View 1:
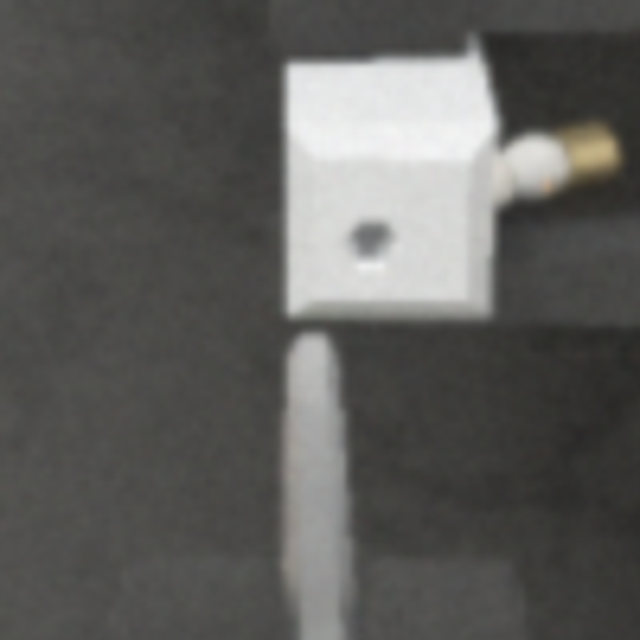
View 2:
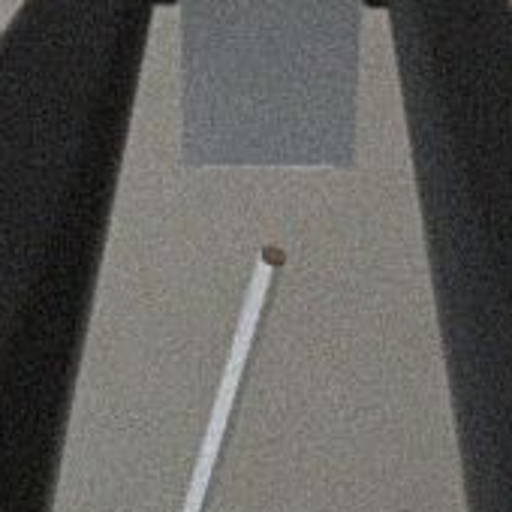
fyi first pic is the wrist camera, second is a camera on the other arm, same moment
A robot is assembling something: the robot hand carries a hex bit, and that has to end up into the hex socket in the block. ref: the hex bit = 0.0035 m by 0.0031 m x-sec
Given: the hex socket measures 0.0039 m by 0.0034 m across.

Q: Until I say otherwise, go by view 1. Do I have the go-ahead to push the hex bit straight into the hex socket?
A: No. Tilt the hex bit's rear end 12° further from the camera, pivoting on its tip. Shift the hex bit 5 mm to the right and 1 mm further from the camera. Then push it straight in.
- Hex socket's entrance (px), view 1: [370, 243]
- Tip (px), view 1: [312, 357]
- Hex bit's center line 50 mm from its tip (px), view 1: [317, 539]
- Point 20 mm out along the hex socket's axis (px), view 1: [377, 339]
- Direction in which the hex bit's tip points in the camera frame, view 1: [-0.05, -0.21, 0.98]
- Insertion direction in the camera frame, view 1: [-0.05, -0.40, 0.91]
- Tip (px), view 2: [273, 254]
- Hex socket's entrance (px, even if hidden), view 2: [280, 115]
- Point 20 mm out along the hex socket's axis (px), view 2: [276, 259]
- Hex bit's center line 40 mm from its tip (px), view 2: [203, 483]
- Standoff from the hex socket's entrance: 24 mm
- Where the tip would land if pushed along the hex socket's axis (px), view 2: [277, 86]
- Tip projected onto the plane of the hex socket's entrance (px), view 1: [310, 239]
